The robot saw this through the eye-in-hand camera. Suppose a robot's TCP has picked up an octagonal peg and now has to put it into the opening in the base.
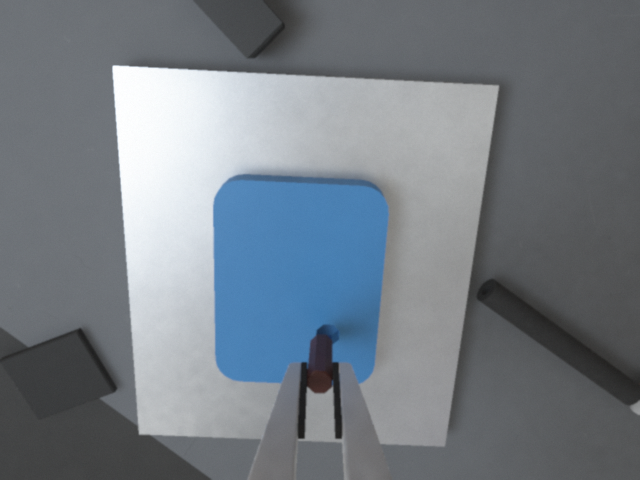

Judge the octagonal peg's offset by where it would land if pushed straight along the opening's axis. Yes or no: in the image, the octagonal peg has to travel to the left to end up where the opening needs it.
No
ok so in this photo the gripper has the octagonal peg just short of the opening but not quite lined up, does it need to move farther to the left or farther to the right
farther to the right
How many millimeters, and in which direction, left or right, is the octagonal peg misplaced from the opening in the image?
2 mm, left
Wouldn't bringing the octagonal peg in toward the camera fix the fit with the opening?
No
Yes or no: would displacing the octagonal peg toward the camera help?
No
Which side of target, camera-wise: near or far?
Near.
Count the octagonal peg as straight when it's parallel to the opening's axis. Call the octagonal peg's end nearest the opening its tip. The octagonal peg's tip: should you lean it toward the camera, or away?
toward
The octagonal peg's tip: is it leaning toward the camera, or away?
away
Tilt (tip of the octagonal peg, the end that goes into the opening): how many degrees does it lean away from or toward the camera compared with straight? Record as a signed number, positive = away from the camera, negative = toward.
3°
